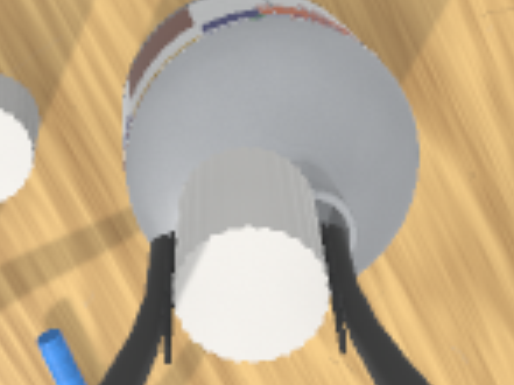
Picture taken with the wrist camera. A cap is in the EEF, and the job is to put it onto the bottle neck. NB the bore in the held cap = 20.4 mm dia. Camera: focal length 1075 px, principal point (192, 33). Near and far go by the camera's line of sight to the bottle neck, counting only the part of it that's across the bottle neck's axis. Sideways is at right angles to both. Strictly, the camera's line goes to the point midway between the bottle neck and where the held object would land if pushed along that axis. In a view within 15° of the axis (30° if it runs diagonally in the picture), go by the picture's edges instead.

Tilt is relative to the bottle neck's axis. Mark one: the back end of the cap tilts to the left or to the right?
left
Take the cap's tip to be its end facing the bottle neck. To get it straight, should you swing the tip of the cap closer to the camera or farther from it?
farther
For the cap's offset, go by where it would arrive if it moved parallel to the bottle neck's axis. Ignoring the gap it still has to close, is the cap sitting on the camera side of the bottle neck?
Yes
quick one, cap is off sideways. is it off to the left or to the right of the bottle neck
to the left
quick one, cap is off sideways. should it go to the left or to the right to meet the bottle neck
to the right
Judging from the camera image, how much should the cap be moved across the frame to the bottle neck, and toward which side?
8.6 mm toward the right
